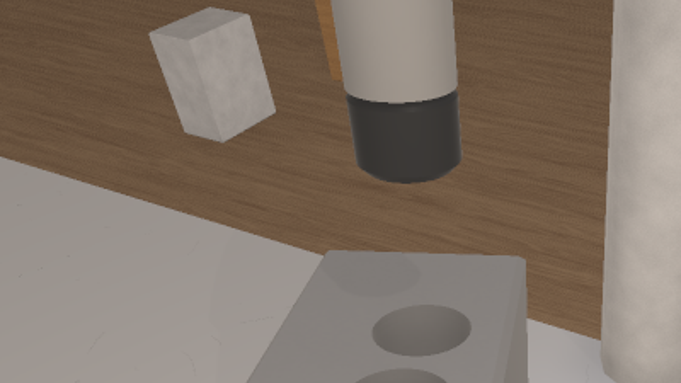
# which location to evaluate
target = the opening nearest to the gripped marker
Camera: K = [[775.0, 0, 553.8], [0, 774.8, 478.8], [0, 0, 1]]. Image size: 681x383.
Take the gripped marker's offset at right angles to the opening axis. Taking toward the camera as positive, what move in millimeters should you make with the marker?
1.2 mm

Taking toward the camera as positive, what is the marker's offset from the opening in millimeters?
-1.2 mm

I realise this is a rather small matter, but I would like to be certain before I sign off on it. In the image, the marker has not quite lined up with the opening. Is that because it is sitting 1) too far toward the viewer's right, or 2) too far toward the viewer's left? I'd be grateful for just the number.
1
